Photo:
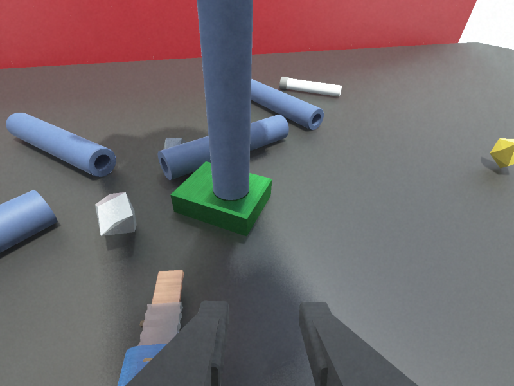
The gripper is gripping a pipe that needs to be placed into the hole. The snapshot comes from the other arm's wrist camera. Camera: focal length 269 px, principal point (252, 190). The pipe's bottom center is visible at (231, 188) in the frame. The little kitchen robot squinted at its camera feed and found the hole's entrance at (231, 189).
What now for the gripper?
It's lined up and straight, so guide it straight in.
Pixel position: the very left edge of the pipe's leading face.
(213, 188)
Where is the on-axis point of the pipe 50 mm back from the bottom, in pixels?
(228, 116)
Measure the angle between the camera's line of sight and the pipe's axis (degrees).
51.8°
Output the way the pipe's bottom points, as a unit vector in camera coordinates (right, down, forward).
[-0.02, 0.78, 0.62]
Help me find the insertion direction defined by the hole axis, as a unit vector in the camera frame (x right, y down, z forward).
[-0.02, 0.78, 0.62]
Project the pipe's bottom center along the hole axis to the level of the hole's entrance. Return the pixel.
(231, 189)
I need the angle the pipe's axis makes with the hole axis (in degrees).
0.3°
